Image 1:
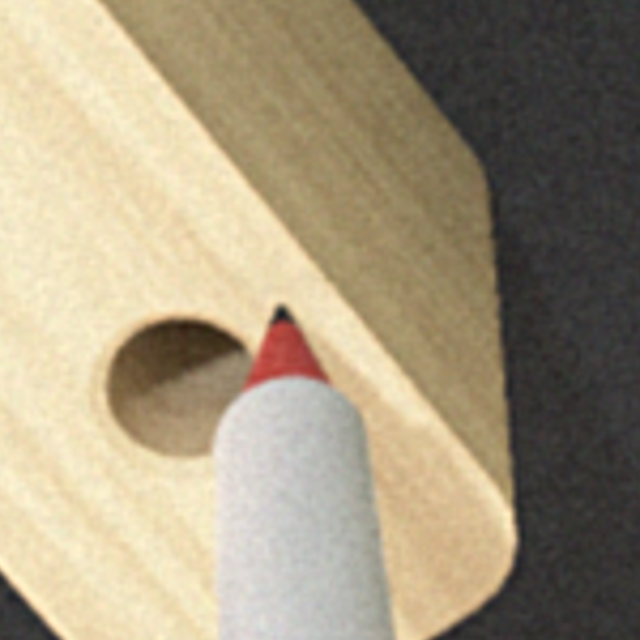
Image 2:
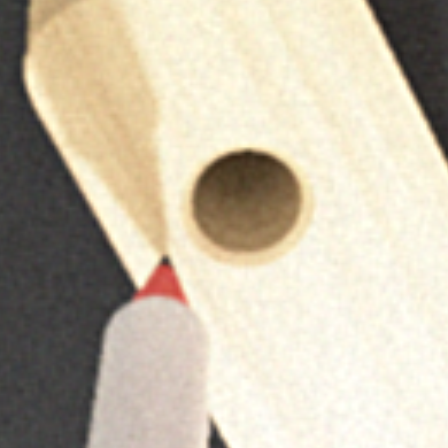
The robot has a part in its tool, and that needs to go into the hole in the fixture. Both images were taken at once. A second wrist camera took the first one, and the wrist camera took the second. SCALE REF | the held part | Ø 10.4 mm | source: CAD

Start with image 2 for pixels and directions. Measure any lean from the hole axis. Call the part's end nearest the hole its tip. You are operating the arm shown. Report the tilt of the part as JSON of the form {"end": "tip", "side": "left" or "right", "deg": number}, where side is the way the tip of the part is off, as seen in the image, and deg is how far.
{"end": "tip", "side": "right", "deg": 4}
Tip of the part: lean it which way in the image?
Left
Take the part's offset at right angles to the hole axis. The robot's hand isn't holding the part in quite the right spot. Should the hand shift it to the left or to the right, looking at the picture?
It should shift it to the right.
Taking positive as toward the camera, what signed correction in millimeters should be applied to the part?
+5 mm
